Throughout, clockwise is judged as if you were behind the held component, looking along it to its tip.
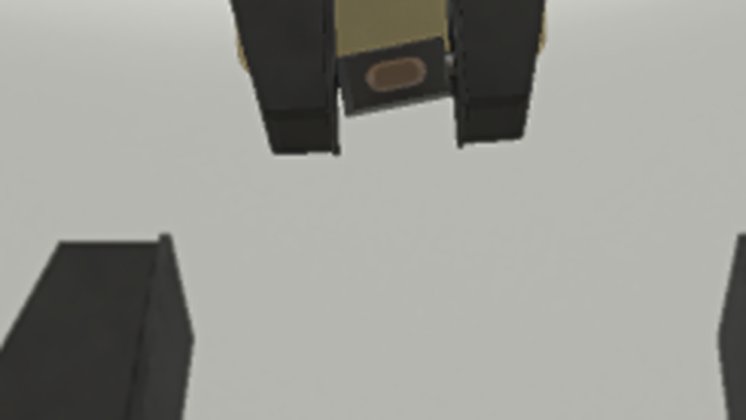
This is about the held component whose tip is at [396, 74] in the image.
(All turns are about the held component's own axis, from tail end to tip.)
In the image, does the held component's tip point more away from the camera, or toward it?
toward
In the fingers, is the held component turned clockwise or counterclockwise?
clockwise
